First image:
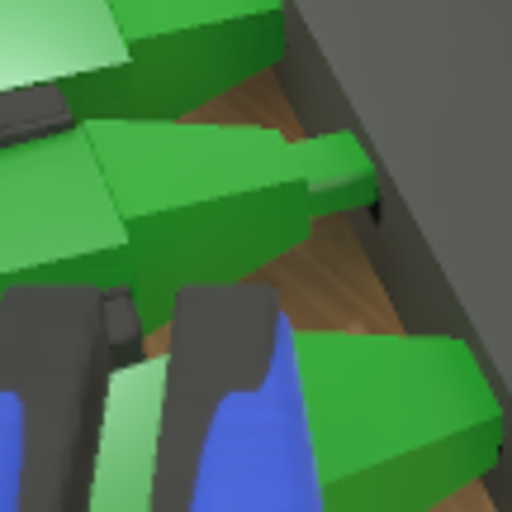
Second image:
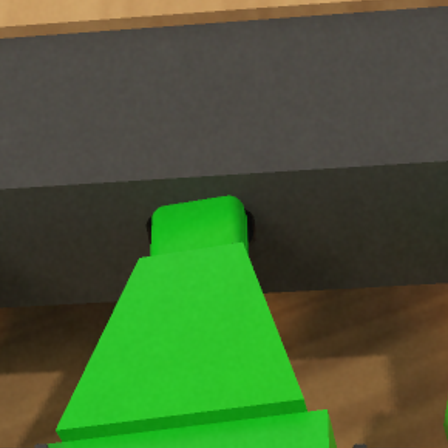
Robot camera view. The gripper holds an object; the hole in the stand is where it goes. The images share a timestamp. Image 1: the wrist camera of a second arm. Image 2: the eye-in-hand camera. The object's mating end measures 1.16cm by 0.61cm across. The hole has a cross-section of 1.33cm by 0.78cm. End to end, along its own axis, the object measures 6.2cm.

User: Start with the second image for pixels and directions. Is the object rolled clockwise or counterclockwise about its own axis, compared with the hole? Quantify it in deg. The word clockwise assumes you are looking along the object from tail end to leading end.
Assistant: 7.9° counterclockwise

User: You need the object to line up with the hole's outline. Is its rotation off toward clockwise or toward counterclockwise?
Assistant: It's off toward counterclockwise.

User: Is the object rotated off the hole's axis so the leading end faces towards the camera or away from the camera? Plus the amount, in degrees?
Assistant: 0.0°

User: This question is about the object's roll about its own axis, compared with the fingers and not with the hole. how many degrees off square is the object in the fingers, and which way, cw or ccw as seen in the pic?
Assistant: 12.9° ccw

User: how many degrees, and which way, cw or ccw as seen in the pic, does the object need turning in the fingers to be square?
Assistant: 12.9° cw

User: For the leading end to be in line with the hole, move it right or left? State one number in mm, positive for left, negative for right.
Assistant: -0.2

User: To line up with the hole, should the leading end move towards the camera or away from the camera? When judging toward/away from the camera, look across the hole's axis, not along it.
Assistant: Away

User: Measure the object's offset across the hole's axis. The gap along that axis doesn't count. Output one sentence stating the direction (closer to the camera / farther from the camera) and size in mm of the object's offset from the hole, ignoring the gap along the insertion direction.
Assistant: The object is 2.9 mm closer to the camera.
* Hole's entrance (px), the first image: [363, 180]
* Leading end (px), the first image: [362, 165]
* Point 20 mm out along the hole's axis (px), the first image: [226, 214]
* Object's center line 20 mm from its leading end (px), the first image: [224, 199]
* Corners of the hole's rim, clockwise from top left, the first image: [347, 130], [380, 191], [379, 232], [347, 170]
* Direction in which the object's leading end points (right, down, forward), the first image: [0.94, -0.25, 0.23]
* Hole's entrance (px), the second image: [201, 231]
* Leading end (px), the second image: [200, 216]
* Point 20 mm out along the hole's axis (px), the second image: [201, 357]
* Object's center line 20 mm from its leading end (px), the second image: [199, 342]
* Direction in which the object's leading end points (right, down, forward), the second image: [0.00, -0.76, 0.65]
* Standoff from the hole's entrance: 0.1 mm
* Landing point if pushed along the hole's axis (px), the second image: [200, 215]
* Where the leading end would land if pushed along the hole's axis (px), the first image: [363, 165]
